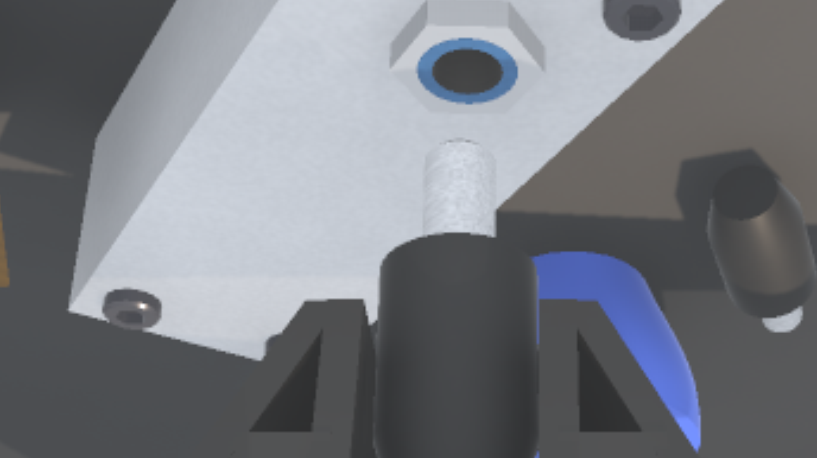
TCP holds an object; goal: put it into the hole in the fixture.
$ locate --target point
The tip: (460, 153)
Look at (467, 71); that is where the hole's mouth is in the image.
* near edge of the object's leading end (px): (460, 139)
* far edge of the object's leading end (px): (459, 168)
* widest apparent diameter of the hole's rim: 71 px
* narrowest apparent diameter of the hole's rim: 46 px
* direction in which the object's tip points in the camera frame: [-0.01, -0.90, 0.44]
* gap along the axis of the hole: 9 mm
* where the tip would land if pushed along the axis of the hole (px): (462, 65)
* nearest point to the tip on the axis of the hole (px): (465, 159)
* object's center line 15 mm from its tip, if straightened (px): (456, 321)
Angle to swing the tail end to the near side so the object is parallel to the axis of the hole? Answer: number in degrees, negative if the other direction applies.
0
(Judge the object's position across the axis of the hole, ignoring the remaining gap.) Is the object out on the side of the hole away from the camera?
No
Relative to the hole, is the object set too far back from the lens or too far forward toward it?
Too far forward toward the lens, 1 mm.
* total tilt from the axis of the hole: 0°
